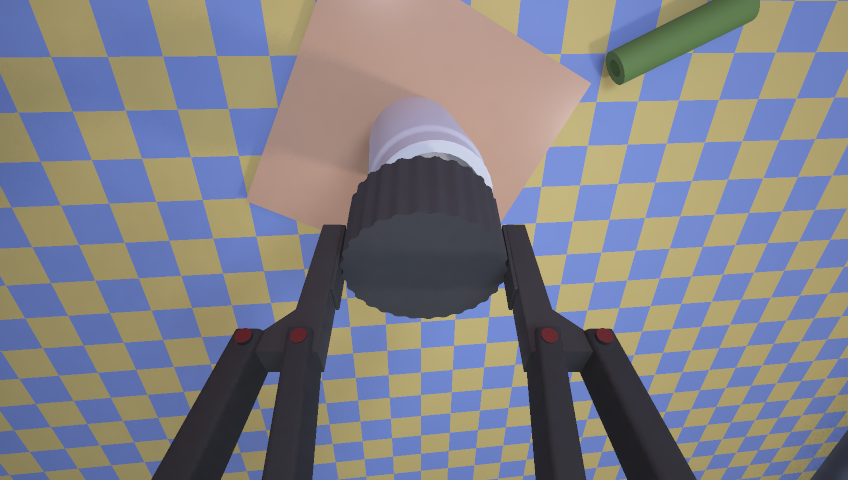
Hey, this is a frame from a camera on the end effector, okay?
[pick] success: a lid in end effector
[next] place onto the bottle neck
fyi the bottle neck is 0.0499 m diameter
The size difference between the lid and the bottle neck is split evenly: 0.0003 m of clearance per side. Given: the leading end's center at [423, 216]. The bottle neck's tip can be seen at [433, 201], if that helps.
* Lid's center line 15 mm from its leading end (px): [423, 245]
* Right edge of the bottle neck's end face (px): [490, 184]
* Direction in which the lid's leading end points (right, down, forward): [-0.01, -0.72, 0.69]
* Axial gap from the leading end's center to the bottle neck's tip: 11.8 mm
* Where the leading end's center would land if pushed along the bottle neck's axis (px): [420, 204]
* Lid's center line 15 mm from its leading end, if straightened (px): [428, 234]

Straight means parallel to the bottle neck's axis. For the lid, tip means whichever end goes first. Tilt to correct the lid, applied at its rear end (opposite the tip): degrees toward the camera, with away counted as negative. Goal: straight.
16°

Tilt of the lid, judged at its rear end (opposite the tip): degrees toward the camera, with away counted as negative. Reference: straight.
-16°

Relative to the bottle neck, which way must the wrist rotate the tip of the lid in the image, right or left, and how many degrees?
Left, 10 degrees

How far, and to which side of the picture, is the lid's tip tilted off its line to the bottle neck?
10° to the right

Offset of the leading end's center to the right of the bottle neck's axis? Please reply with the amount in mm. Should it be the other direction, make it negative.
-5.5

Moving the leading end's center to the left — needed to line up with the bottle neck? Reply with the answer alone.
No
